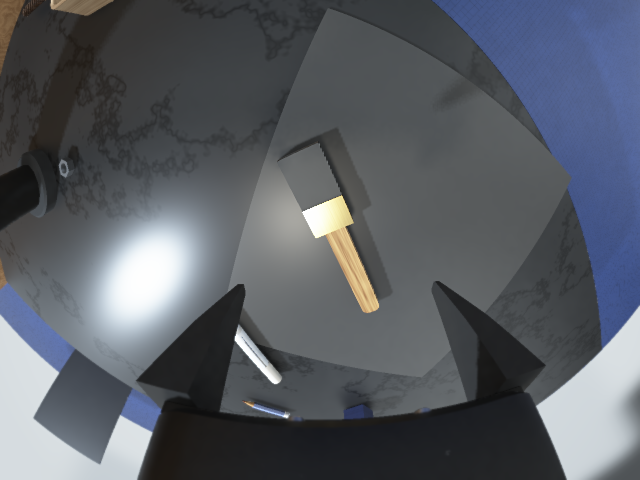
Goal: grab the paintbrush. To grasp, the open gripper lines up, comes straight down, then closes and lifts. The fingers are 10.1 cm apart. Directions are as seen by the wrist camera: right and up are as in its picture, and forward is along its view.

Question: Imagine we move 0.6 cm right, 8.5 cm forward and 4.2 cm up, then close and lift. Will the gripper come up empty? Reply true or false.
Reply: false
